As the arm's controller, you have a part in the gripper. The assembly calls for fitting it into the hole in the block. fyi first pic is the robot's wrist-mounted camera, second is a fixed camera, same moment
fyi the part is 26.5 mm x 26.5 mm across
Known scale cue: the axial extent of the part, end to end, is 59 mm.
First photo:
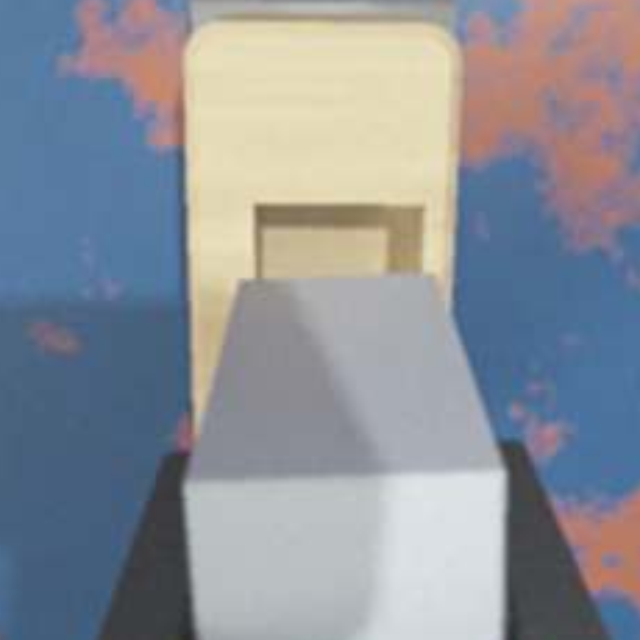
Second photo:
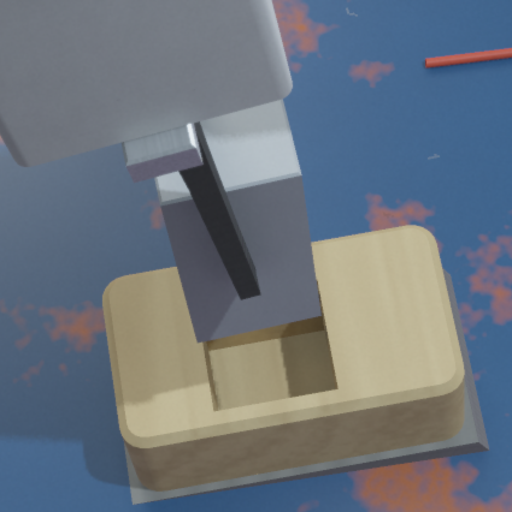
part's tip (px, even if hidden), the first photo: [340, 366]
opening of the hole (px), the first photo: [338, 285]
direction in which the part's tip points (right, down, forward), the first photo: [-0.01, -0.29, 0.96]
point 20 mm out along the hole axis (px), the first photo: [339, 325]
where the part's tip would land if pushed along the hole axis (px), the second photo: [261, 345]
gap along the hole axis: 33.9 mm
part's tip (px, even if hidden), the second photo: [247, 276]
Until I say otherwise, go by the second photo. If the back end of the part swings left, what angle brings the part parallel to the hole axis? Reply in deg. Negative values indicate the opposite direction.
0.0
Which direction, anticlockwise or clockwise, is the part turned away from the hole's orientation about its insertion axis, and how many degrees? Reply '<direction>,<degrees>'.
anticlockwise,2.7
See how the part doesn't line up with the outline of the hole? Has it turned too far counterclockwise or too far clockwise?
counterclockwise
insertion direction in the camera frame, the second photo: [0.05, 0.43, 0.90]
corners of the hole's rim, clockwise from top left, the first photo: [253, 202], [425, 204], [419, 364], [255, 363]
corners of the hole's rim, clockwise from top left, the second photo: [195, 301], [317, 279], [338, 389], [213, 411]
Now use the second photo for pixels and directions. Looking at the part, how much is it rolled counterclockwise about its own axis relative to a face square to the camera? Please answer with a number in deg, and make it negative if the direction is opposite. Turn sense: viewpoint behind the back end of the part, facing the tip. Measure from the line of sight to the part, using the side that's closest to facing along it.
1.2
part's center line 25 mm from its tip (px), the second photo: [235, 218]
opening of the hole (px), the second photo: [266, 344]
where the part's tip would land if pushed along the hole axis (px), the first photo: [338, 291]
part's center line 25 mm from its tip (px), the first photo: [343, 445]
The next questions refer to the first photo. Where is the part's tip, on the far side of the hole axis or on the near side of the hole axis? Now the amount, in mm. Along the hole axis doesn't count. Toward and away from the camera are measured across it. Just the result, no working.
far side, 1.1 mm
